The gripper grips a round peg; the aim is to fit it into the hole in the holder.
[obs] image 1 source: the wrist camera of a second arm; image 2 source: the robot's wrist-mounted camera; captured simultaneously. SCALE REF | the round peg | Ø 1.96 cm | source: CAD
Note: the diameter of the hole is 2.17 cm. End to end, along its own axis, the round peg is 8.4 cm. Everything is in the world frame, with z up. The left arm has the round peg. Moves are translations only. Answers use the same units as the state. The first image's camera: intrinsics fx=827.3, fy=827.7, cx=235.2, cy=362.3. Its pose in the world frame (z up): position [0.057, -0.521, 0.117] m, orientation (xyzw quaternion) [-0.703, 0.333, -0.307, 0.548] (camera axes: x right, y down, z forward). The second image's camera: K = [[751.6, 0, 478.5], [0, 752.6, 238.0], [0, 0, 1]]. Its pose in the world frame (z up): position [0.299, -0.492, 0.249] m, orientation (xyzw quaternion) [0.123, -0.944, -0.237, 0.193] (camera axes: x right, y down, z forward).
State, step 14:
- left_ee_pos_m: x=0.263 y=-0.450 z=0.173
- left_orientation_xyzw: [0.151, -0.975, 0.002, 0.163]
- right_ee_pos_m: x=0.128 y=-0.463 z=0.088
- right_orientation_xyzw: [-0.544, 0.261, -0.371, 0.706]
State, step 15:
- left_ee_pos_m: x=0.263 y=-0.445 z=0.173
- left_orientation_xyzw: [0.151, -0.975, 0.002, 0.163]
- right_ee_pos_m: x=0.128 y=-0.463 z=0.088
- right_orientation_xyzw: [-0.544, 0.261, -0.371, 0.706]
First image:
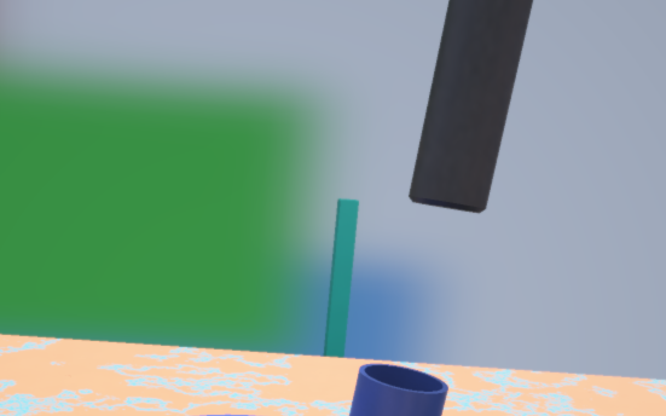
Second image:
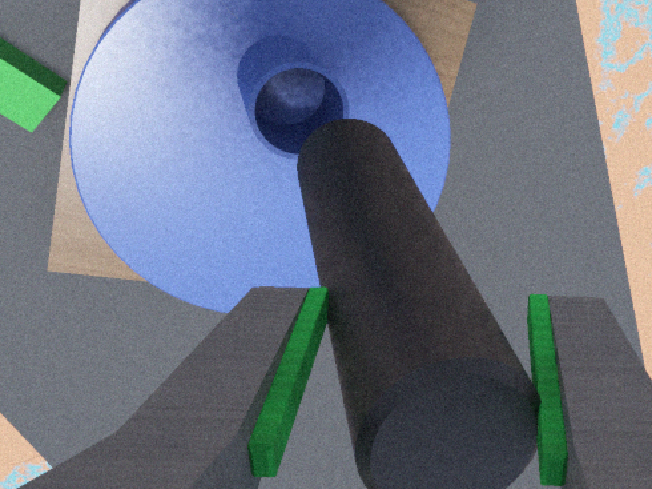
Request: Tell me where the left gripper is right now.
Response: x=0.263 y=-0.445 z=0.173
